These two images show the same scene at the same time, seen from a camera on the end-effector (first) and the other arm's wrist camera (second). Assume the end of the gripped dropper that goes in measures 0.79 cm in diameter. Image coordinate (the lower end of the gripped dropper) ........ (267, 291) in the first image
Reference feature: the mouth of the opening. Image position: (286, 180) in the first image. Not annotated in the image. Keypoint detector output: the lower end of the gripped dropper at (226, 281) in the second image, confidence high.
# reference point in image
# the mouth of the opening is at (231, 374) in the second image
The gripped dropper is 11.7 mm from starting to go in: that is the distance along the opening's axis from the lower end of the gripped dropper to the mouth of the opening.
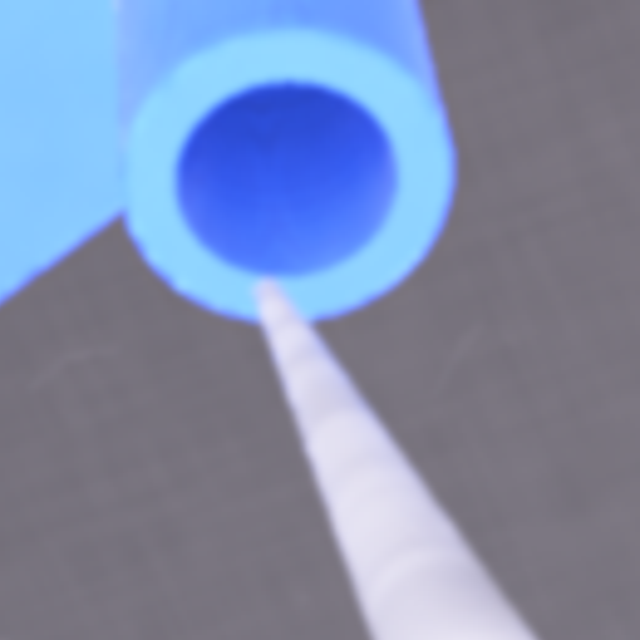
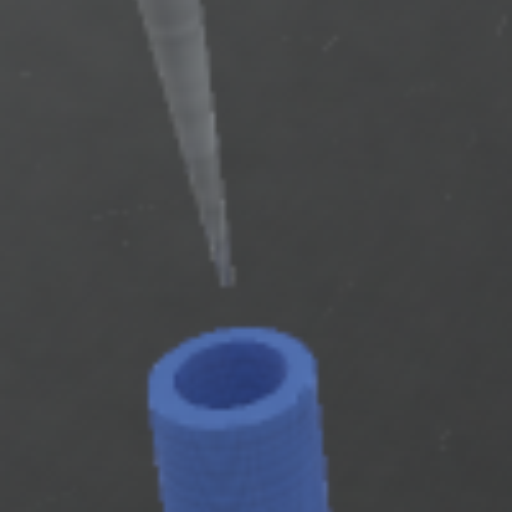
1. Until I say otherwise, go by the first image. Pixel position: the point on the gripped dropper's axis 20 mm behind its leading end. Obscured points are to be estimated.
(344, 440)
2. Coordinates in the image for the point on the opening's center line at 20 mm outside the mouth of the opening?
(308, 344)
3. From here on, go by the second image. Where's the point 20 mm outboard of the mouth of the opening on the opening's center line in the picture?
(214, 231)
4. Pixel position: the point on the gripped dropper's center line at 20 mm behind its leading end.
(200, 151)
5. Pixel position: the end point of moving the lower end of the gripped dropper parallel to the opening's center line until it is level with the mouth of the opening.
(236, 363)
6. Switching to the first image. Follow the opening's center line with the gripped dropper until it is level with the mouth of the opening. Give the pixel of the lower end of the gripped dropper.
(256, 198)
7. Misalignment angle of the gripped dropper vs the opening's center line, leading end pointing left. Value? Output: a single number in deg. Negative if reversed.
9
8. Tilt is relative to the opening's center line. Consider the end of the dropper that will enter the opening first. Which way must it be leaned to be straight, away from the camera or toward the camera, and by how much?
Toward the camera, 5°
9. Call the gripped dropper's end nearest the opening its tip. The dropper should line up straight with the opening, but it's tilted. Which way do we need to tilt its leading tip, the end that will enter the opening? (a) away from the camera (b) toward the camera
b
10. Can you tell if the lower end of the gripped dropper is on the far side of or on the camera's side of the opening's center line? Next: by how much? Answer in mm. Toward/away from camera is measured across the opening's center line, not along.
1.0 mm to the far side
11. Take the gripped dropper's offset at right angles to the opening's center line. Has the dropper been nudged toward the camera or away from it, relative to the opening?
Away from it
